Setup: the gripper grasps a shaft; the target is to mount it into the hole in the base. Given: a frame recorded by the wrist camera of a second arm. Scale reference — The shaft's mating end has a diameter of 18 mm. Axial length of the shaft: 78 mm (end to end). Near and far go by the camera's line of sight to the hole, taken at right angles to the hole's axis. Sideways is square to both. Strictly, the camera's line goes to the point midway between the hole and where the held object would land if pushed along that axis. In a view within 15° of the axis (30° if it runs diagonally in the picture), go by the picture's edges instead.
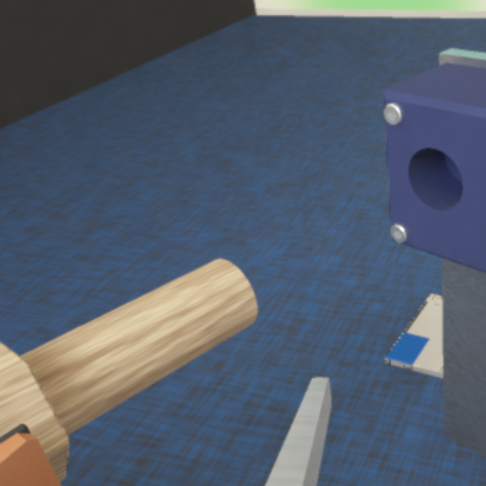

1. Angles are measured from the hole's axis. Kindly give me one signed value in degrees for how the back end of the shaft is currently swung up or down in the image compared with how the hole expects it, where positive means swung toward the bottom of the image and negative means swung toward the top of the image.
-2°
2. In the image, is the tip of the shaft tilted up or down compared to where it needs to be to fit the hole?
down
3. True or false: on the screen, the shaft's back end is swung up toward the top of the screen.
True
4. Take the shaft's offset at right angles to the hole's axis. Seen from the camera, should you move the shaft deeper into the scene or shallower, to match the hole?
Shallower
